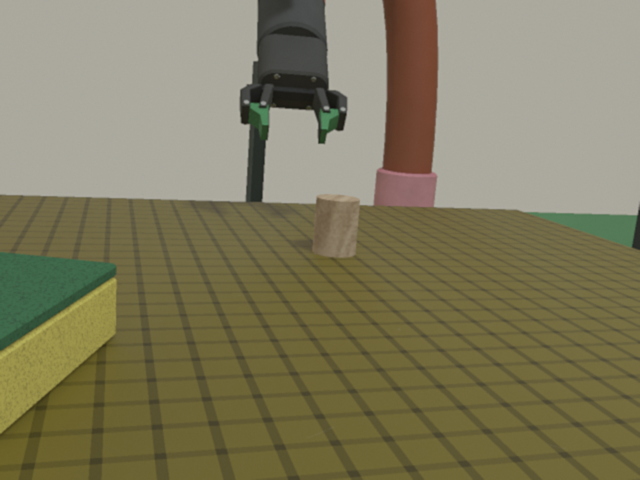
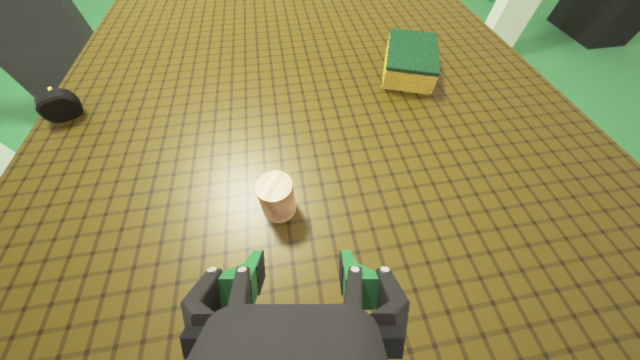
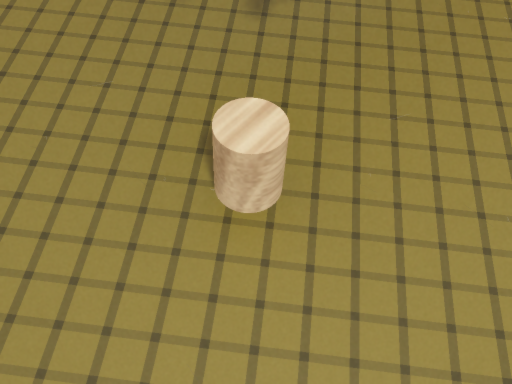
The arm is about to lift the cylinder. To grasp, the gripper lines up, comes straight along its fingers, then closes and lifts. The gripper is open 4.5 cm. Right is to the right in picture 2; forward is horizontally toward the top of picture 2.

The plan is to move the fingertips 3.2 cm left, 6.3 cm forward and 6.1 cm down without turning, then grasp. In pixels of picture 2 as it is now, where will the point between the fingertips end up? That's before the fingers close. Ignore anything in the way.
(274, 214)

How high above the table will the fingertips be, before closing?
2.5 cm

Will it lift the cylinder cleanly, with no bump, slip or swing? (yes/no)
no

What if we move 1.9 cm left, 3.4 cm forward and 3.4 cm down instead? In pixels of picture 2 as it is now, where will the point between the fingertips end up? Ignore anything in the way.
(282, 231)

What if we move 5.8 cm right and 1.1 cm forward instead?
(395, 245)

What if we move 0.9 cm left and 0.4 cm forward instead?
(287, 256)

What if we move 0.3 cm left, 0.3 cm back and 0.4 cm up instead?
(297, 267)

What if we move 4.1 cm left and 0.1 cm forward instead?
(234, 262)

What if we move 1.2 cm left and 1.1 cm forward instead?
(283, 245)
